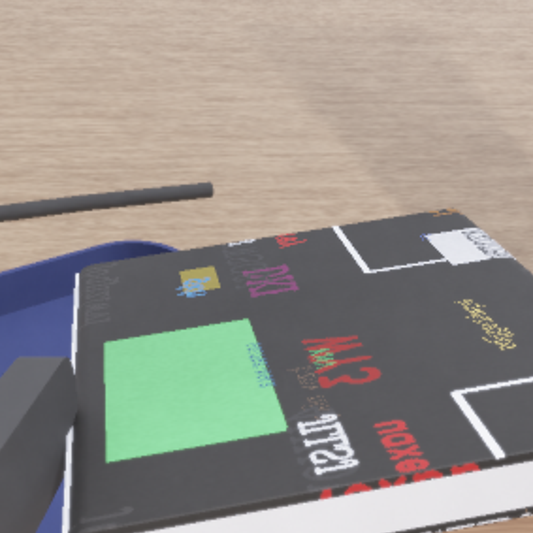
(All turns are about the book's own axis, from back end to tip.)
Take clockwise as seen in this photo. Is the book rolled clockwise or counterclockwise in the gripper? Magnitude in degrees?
7° counterclockwise
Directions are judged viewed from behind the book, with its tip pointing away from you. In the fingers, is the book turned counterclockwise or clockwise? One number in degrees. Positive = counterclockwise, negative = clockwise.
7
